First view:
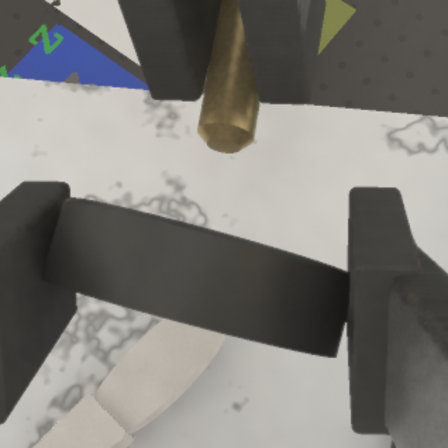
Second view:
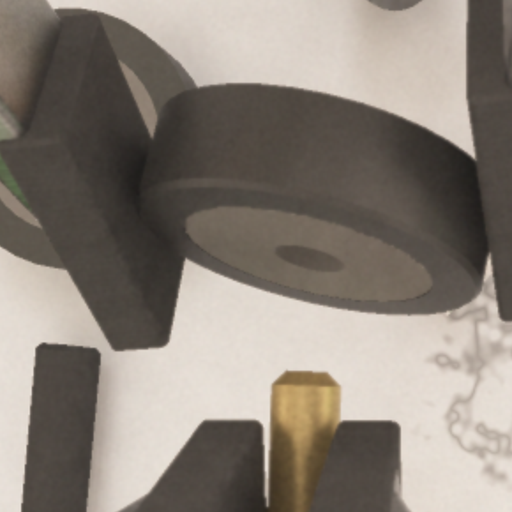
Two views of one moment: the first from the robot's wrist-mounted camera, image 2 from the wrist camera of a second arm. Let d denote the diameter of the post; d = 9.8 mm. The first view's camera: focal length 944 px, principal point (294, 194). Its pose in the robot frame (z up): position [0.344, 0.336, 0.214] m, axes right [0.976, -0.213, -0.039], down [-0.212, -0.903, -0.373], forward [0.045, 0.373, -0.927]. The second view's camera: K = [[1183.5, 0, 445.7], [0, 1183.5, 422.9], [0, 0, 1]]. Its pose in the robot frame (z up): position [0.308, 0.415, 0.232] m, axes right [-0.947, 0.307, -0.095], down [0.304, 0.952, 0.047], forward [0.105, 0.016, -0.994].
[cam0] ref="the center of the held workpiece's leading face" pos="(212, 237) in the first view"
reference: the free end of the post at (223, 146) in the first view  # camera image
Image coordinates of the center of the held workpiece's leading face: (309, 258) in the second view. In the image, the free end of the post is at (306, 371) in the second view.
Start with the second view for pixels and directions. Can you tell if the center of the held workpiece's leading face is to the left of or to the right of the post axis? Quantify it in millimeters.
Left, 0.1 mm

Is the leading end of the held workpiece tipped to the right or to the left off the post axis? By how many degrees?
Left, 11 degrees

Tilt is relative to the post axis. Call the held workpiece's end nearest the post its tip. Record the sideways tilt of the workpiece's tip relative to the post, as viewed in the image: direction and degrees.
Left, 11°

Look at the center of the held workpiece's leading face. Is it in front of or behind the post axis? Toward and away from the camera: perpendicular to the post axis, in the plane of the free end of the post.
Behind

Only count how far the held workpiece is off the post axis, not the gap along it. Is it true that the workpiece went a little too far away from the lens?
Yes

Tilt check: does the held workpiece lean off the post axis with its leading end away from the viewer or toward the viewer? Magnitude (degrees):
Toward, 12 degrees

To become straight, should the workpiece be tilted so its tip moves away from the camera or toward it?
It should be tilted so its tip moves away from the camera.
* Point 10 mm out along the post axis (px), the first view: (214, 201)
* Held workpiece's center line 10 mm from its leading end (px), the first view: (196, 296)
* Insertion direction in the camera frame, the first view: [0.13, -0.93, 0.35]
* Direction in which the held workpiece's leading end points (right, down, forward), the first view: [0.26, -0.96, 0.11]
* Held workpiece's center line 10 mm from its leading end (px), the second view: (324, 192)
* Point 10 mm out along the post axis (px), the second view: (309, 298)
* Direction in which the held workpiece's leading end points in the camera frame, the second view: [-0.20, 0.96, -0.18]
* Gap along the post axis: 15.7 mm
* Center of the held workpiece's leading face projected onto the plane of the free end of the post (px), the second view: (305, 371)
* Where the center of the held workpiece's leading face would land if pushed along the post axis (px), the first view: (227, 150)
